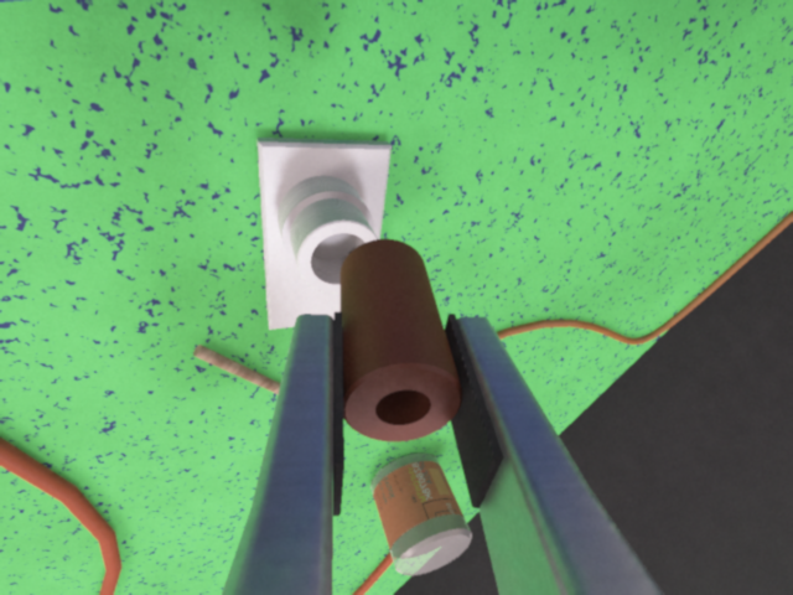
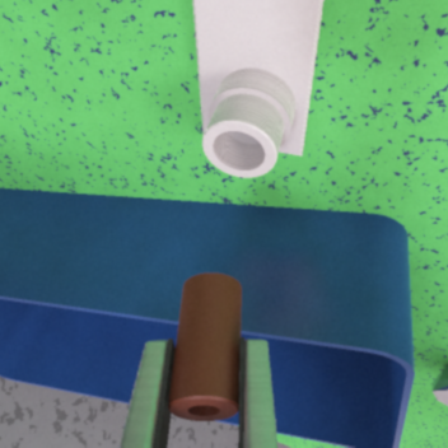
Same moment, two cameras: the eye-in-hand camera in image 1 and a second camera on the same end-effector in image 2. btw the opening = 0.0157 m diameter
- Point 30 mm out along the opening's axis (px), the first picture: (374, 335)
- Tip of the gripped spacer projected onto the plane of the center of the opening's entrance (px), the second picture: (242, 192)
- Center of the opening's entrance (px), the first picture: (340, 259)
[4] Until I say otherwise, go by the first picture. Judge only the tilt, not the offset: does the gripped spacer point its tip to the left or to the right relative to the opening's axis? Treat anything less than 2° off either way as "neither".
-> Right
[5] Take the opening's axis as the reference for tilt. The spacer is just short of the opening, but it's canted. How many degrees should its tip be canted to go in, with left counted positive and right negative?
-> +12°
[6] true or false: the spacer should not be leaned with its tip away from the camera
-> true
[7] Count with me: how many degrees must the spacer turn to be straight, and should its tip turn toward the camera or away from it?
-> 5 degrees, toward the camera.
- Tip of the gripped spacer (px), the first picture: (383, 276)
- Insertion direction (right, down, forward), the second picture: [0.20, -0.66, 0.72]
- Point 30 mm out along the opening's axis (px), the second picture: (208, 236)
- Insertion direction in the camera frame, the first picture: [-0.33, -0.59, 0.73]
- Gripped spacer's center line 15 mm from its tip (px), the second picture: (208, 346)
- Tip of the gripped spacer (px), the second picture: (212, 288)
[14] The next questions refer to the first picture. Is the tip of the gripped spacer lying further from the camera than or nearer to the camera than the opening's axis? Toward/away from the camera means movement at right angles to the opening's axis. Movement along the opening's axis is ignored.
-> Nearer
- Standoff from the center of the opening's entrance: 33.9 mm
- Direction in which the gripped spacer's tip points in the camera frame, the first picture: [-0.11, -0.62, 0.78]
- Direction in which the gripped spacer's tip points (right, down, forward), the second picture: [-0.02, -0.67, 0.74]
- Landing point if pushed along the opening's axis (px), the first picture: (339, 196)
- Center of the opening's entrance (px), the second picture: (238, 151)
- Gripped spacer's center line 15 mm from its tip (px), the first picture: (392, 334)
